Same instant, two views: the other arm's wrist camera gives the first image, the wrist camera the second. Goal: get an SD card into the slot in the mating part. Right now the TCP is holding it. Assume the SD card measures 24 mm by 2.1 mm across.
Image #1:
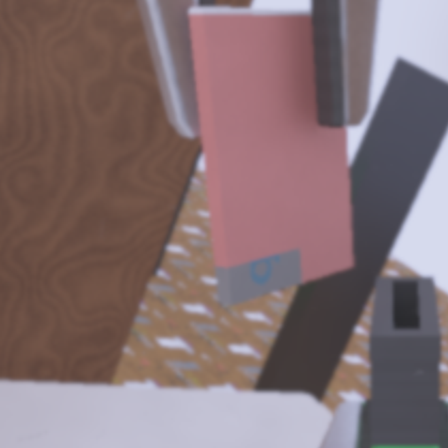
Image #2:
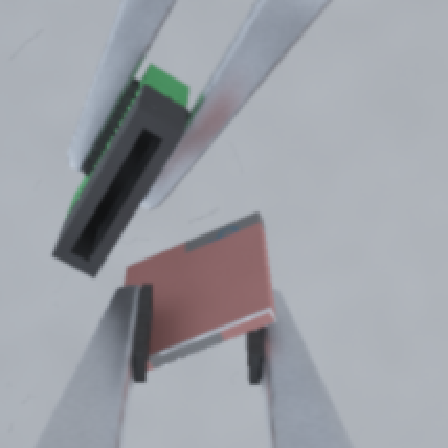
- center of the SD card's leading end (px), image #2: (194, 243)
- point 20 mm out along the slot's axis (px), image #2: (100, 251)
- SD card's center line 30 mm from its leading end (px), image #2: (191, 340)
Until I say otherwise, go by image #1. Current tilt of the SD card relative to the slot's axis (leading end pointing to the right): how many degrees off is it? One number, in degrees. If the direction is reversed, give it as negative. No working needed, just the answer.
+1
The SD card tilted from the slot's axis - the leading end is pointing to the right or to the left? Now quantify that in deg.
right, 1°
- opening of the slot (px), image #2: (115, 197)
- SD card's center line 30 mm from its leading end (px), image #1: (272, 28)
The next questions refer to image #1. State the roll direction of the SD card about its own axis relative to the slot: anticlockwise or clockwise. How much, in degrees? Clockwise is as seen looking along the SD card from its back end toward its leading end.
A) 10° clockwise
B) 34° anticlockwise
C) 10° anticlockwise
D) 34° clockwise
D
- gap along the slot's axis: 2.6 mm
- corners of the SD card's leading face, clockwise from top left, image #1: (218, 304), (340, 265), (353, 267), (231, 306)
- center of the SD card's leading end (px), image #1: (290, 284)
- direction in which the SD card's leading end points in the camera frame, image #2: [-0.01, -0.50, 0.87]
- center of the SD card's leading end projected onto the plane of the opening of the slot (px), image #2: (194, 237)
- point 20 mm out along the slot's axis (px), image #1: (405, 141)
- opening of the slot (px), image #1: (405, 302)
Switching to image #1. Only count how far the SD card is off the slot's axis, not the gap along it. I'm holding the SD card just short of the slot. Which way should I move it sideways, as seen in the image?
Right.
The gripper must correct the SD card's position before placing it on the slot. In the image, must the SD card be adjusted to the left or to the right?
To the right
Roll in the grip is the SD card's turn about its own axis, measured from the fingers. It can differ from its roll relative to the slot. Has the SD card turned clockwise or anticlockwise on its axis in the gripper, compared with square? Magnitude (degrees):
anticlockwise, 26°
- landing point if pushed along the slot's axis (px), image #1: (291, 304)
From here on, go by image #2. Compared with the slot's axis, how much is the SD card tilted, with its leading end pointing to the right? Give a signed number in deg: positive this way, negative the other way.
-1
